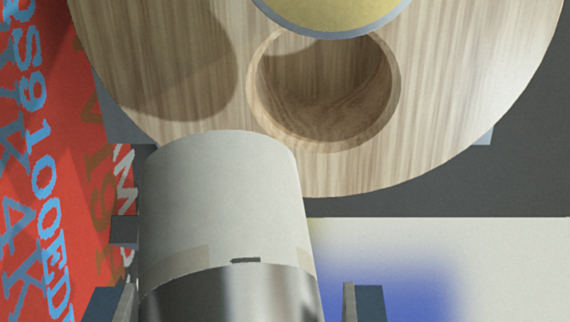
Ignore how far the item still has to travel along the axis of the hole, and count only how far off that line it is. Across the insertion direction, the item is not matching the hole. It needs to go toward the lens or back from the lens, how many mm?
Toward the lens, 8.8 mm.
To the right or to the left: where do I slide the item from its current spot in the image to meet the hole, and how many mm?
To the right, 22.0 mm
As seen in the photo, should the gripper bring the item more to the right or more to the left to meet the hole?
It should bring it more to the right.
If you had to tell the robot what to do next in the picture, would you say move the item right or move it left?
I'd say move it right.
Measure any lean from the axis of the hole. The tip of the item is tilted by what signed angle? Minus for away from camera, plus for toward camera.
+21°
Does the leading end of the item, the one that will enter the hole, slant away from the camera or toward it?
toward
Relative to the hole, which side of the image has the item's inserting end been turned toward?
Left
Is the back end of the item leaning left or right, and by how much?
Right, 12°
